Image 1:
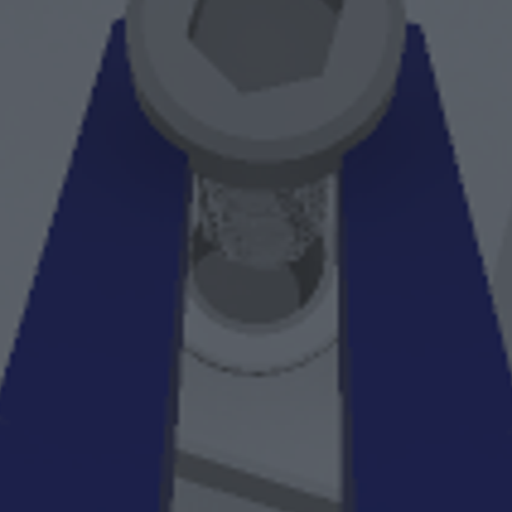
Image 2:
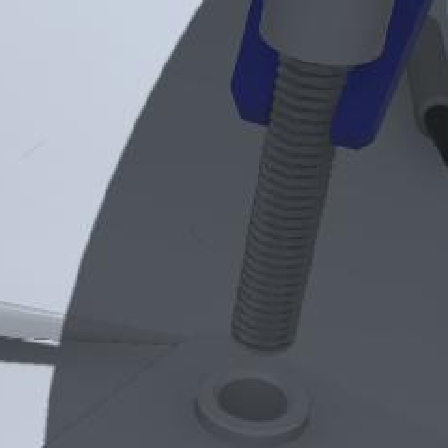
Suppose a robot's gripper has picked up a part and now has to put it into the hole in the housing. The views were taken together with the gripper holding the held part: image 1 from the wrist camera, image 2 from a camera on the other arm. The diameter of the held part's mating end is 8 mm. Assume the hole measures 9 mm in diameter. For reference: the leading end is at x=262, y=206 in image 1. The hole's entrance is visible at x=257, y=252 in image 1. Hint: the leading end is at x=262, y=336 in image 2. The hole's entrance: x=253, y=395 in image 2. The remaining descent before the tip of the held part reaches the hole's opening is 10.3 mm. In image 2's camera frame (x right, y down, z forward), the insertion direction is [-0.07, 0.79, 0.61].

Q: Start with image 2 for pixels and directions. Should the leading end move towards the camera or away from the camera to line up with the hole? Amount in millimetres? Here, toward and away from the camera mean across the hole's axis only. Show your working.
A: Leading end at x=262, y=336, hole at x=253, y=395
Gap along the axis ≈ 10.3 mm
Pushed straight in, it lands at x=252, y=401
Its miss has a component of 6.9 px towards the camera
Scale that way ≈ 4.89 px/mm
Offset = 6.9 / 4.89 = 1.4 mm
Answer: 1.4 mm away
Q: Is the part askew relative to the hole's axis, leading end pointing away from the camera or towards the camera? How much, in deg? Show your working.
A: Leading end at x=262, y=336
30 mm back along its center line: x=306, y=112
If it were straight, that would be at x=295, y=107
The difference has a component of 3.5 px towards the camera
At about 4.01 px/mm, that's 3.5 / 4.01 = 0.9 mm
Its rear end leans asin(0.9 / 30) = 2° that way, so its leading end points away from the camera
Answer: 2° away
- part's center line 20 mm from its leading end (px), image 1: x=263, y=138
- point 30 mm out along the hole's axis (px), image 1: x=283, y=174
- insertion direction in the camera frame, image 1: [-0.08, 0.37, 0.92]
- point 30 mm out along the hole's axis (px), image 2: x=284, y=187
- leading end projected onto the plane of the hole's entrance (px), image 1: x=254, y=231
